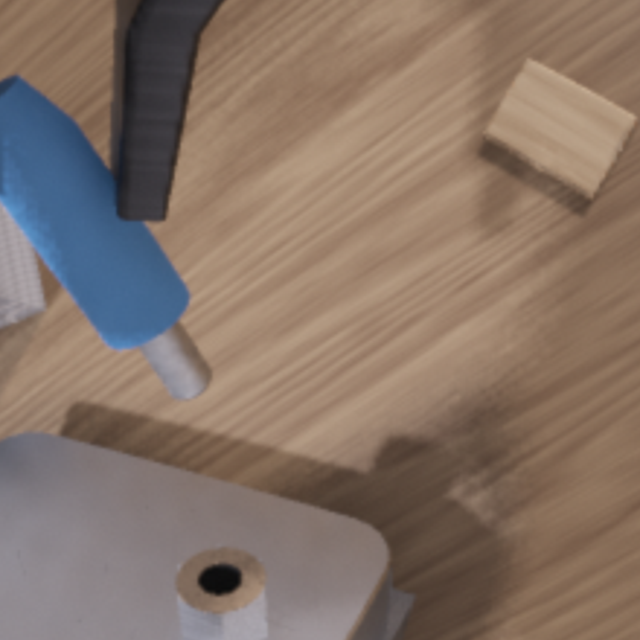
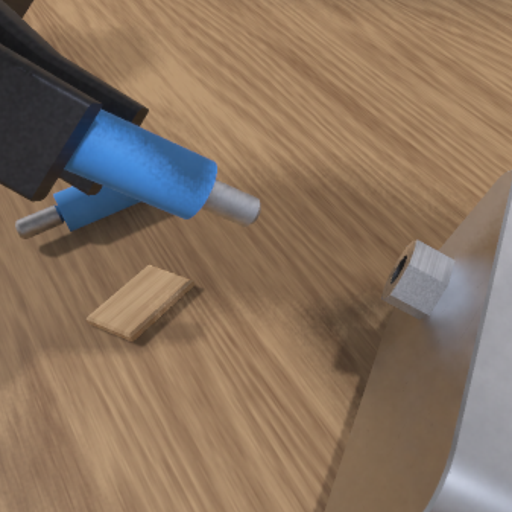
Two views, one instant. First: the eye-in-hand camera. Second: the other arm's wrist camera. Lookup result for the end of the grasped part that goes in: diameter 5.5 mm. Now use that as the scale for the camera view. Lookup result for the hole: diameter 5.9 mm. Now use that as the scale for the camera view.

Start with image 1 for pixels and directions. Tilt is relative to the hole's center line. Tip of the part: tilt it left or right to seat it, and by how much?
Left by 22°
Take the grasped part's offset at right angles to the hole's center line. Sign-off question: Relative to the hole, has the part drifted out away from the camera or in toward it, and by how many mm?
Out away from the camera, 3.5 mm
